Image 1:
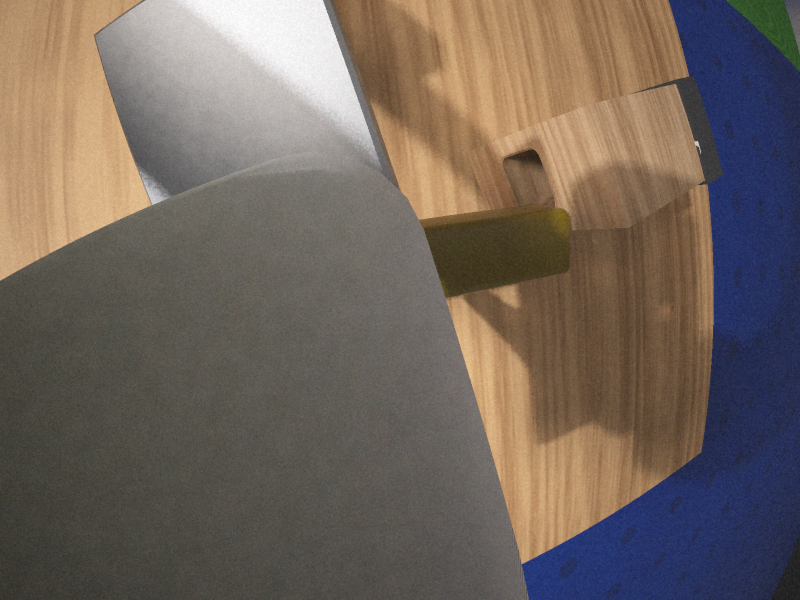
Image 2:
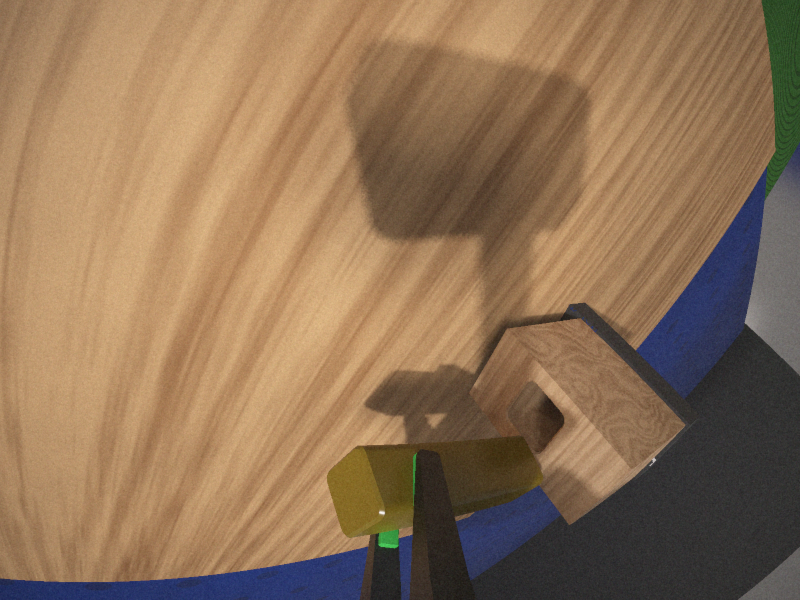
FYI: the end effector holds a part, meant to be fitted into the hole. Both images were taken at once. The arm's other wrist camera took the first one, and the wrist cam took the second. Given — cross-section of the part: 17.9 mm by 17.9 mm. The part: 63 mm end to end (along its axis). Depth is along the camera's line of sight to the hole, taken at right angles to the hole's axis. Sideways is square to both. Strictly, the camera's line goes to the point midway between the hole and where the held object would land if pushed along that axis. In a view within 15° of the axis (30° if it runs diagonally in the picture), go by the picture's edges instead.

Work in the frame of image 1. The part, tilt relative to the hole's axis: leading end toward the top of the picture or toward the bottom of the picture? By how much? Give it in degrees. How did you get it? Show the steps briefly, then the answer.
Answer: Leading end at [551, 237]
30 mm back along its center line: [457, 253]
If it were straight, that would be at [467, 280]
The difference has a component of 29.4 px toward the top of the picture
At about 3.97 px/mm, that's 29.4 / 3.97 = 7.4 mm
Its back end leans asin(7.4 / 30) = 14° that way, so its leading end points toward the bottom of the picture
Answer: Down, 14 deg

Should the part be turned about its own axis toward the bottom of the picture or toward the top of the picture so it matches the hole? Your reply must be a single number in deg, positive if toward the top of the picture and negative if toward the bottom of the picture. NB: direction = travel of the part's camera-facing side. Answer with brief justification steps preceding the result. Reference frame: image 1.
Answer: Across its leading end, its midline runs from [550, 208] to [551, 265]
Matched to the hole, that would run from [547, 208] to [554, 265]
So it's rolled about 9° toward the bottom of the picture
Answer: 9

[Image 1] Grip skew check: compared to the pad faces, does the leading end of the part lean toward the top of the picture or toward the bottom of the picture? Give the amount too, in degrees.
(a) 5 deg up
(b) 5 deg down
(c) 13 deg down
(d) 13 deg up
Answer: c

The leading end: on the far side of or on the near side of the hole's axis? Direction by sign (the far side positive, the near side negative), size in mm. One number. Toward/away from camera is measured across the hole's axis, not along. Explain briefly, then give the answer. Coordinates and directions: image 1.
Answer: Image 1: leading end at [551, 237], hole at [526, 182]
Image 2: leading end at [514, 469], hole at [533, 417]
Let g be the gap along the axis, d the offset away from image 1's camera, and s the offset downward in image 1
s ≈ 17.3 mm
In image 1 it looks -0.6 mm out along the axis: 0.78 g + 0.62 d - 0.05 s = -0.6
In image 2 it looks 14.0 mm across the axis (down is positive): -0.8 d + 0.59 s = 14.0
Solving: g = 4.1 mm, d = -4.7 mm
Answer: -4.7

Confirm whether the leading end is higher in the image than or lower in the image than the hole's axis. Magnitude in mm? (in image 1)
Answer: Lower, 17.3 mm

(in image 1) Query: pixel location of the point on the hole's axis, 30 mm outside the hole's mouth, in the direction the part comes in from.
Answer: [444, 217]

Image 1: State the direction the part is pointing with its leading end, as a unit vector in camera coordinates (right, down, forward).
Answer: [0.94, -0.20, 0.28]

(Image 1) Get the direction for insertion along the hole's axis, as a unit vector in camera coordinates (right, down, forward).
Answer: [0.85, -0.43, 0.29]

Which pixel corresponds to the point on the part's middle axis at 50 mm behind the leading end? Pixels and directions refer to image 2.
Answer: [395, 488]

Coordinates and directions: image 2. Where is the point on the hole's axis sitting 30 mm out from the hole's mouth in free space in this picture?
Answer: [462, 442]

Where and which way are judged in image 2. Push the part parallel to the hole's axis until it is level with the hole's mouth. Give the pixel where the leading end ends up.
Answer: [522, 465]

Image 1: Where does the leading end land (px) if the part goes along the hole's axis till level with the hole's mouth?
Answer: [560, 232]
